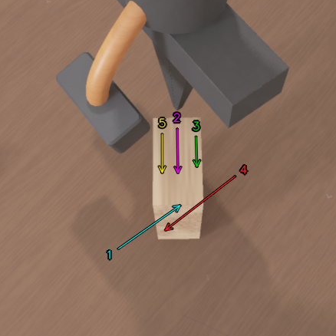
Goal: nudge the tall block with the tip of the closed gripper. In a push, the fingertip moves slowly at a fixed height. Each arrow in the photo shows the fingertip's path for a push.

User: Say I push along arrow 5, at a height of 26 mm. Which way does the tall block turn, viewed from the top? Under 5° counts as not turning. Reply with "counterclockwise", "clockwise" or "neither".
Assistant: counterclockwise
